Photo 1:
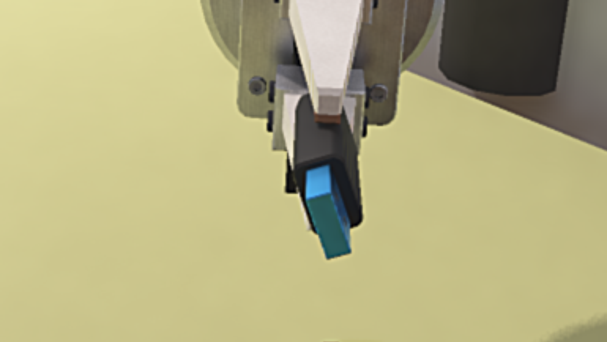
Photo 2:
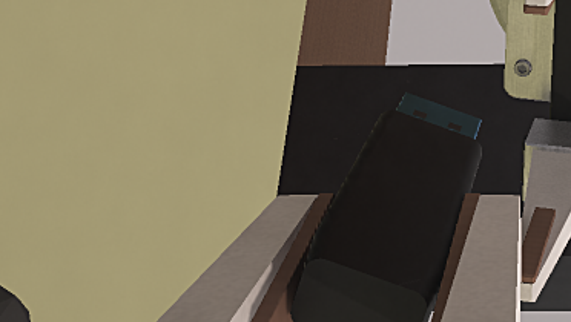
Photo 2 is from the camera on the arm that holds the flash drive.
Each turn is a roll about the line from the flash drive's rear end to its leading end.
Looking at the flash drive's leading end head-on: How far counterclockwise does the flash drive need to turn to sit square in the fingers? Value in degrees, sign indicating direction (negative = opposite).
-21
